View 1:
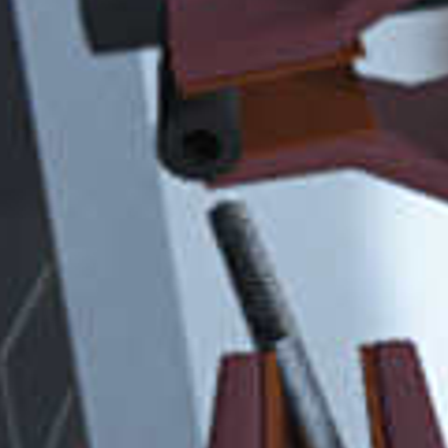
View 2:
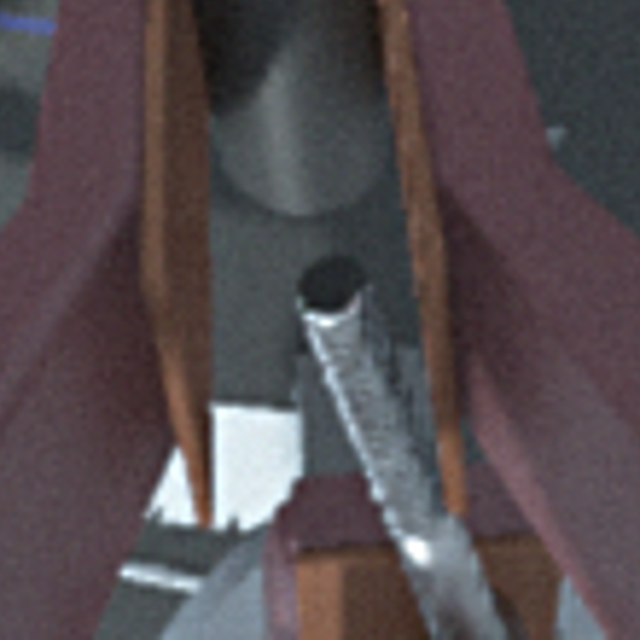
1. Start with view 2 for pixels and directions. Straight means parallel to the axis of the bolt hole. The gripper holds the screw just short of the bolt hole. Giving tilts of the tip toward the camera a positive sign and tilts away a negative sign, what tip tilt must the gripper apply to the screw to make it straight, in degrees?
+13.3°

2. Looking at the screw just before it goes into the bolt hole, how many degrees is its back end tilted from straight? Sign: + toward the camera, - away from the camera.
+13.3°

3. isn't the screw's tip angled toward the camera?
no

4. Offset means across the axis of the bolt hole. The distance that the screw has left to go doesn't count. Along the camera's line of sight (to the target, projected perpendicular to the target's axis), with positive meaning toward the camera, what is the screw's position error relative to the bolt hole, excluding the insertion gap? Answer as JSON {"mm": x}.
{"mm": 3.5}

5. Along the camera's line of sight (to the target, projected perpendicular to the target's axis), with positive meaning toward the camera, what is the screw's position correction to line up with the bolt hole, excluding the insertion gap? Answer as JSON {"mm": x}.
{"mm": -3.5}

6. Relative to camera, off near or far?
Near

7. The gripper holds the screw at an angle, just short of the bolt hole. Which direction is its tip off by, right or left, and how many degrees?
Left, 11.3 degrees

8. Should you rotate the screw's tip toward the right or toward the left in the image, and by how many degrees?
Toward the right, 11.3°

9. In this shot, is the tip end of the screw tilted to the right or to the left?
It's tilted to the left.
